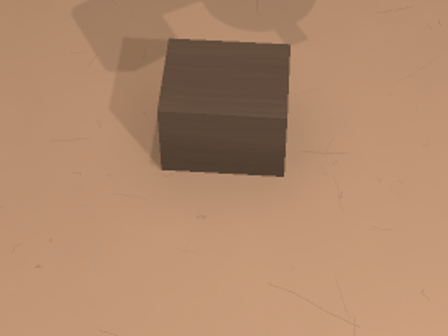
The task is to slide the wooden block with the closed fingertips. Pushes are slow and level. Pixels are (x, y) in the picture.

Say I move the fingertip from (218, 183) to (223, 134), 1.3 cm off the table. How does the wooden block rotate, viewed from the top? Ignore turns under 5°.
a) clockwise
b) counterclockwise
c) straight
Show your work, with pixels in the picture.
In the picture, it goes mostly up.
The center of mass is at (226, 107). Projected to the push's height, it's at (226, 121).
The push's line passes through the center of mass.
Pushing up, through the center of mass, slides it with almost no turn.
Answer: c
